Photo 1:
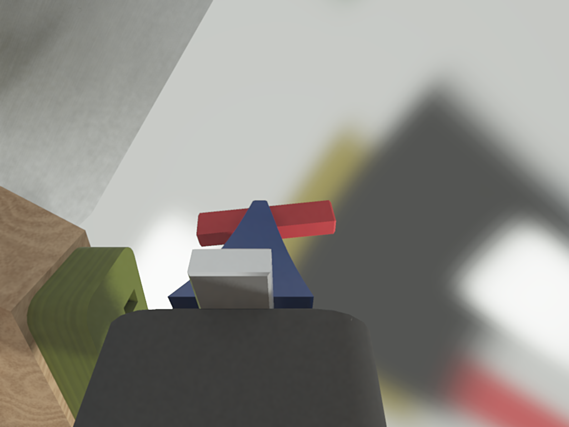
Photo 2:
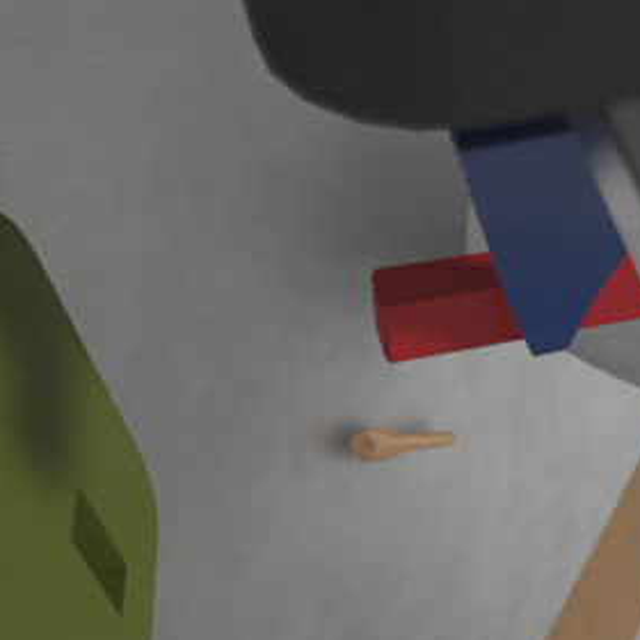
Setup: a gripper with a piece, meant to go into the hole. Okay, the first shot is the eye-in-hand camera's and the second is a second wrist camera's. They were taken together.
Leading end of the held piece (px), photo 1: [198, 230]
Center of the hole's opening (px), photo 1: [131, 304]
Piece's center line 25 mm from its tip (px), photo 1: [262, 223]
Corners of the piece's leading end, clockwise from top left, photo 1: [198, 215], [201, 225], [199, 244], [195, 234]
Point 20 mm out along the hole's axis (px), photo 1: [176, 304]
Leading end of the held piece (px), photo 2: [377, 318]
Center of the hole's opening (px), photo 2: [100, 553]
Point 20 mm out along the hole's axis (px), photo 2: [291, 509]
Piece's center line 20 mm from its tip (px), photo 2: [511, 296]
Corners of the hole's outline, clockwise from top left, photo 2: [79, 485], [127, 564], [121, 618], [69, 539]
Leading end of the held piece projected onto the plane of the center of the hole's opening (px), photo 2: [131, 368]
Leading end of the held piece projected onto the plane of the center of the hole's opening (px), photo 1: [111, 230]

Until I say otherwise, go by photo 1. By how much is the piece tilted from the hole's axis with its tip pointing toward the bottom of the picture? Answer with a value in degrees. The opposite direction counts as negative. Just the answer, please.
6

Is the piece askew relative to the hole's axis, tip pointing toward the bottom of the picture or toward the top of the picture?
Down

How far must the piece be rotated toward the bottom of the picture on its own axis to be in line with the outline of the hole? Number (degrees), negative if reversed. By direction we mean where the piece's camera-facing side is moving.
-16

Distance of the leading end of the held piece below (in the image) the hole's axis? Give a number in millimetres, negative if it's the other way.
-31

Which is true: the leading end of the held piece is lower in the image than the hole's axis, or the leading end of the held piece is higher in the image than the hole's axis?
Higher

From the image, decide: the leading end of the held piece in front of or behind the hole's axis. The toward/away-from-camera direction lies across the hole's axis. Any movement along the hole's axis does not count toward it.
In front

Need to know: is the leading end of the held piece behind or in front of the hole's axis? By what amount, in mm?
22 mm in front

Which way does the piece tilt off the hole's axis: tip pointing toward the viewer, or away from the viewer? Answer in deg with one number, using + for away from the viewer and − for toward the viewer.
-1
